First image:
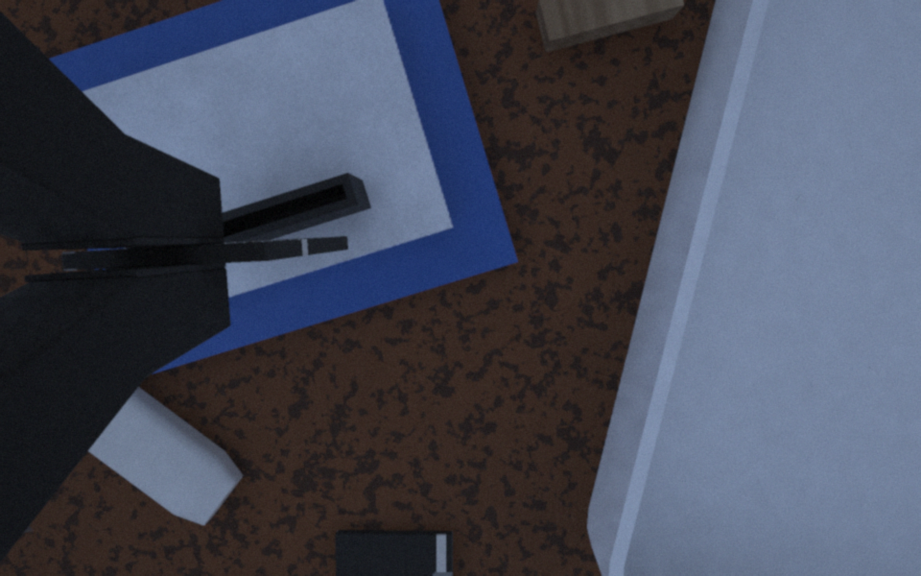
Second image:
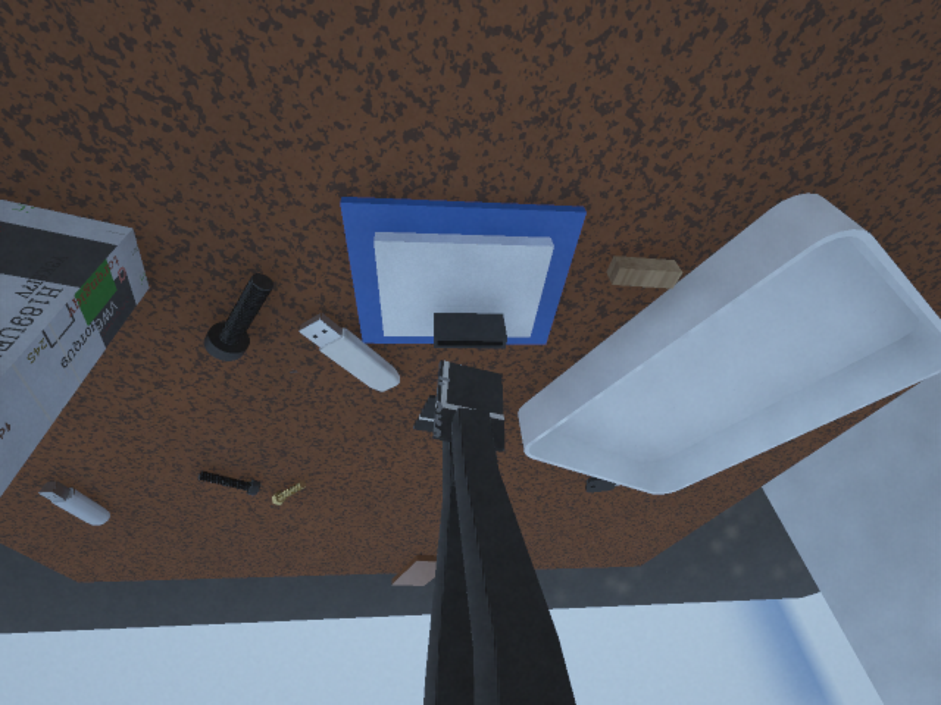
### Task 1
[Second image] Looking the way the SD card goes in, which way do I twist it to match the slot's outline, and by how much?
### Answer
Counterclockwise, 14°
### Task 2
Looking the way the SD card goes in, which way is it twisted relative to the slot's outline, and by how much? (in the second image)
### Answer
Clockwise, 14°
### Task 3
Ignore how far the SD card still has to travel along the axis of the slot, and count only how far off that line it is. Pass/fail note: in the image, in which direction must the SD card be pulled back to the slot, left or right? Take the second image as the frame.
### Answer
Right
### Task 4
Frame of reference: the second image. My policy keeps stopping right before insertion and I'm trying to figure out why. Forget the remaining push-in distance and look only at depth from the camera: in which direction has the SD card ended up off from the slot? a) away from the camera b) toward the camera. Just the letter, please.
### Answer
a
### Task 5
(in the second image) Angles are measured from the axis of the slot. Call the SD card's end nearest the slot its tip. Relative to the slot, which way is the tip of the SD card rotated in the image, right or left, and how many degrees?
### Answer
Right, 5 degrees
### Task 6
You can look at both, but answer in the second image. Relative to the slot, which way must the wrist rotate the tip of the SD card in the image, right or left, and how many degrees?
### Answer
Left, 5 degrees
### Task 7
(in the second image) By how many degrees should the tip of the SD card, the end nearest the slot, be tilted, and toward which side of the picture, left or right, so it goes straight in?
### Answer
5° to the left
